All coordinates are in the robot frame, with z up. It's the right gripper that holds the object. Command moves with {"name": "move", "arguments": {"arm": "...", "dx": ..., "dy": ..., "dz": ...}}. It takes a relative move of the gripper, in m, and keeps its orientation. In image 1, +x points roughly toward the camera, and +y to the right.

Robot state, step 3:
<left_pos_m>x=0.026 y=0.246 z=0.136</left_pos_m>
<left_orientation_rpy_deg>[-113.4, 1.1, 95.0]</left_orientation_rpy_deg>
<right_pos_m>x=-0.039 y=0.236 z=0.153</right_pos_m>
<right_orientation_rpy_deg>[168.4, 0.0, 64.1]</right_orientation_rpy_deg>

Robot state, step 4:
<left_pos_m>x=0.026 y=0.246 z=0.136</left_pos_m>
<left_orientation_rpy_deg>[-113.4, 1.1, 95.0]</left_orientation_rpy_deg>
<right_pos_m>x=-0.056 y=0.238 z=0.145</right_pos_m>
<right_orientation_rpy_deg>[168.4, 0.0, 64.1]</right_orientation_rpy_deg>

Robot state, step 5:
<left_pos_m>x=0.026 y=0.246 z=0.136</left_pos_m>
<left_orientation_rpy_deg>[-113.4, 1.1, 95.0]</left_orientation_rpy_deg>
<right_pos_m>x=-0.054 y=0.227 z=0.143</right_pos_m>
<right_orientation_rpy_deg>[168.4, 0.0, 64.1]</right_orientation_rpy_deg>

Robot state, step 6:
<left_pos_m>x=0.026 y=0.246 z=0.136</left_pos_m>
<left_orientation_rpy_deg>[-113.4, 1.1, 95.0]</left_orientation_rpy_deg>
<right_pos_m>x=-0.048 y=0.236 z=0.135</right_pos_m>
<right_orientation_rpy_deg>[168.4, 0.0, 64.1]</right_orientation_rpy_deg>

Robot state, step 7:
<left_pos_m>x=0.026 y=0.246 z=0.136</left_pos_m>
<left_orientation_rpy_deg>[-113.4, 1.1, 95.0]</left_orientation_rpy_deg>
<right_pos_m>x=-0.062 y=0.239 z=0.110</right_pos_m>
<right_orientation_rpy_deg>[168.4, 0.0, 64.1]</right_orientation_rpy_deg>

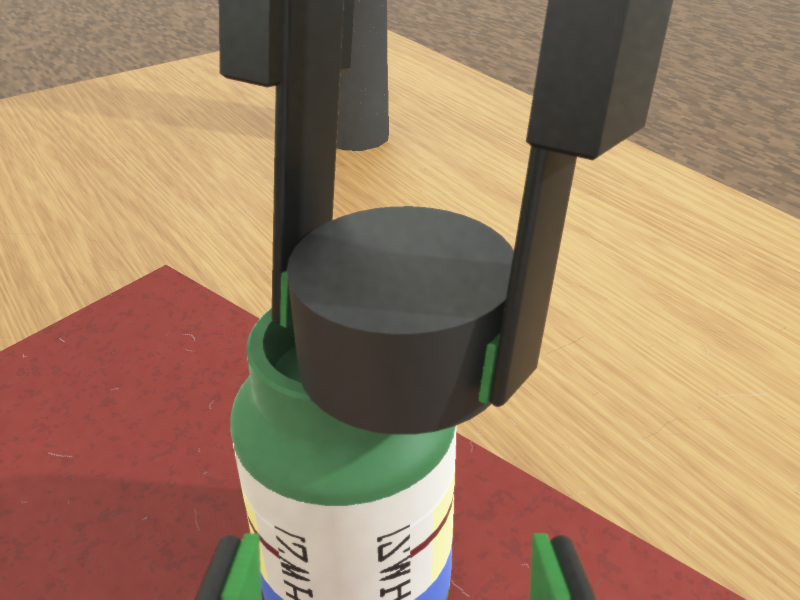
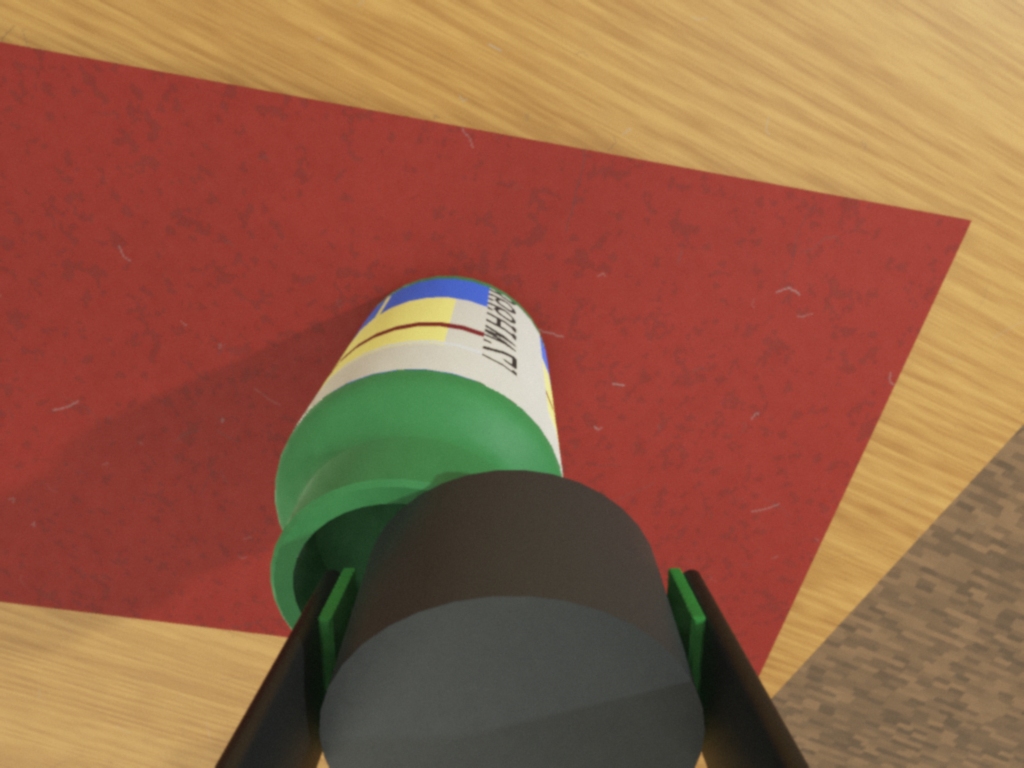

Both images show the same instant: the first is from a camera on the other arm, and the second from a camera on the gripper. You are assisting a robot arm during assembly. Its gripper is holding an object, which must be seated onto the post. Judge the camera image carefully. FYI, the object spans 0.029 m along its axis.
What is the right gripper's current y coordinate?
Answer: 0.239
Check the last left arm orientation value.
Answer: [-113.4, 1.1, 95.0]
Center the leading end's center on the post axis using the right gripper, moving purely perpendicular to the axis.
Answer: {"name": "move", "arguments": {"arm": "right", "dx": -0.009, "dy": -0.018, "dz": 0.000}}
